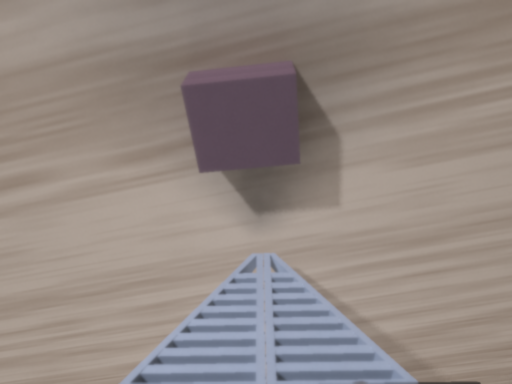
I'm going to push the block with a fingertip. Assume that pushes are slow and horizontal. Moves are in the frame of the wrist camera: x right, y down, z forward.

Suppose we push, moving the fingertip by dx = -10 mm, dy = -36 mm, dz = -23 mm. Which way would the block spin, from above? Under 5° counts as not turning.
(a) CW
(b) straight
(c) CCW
a
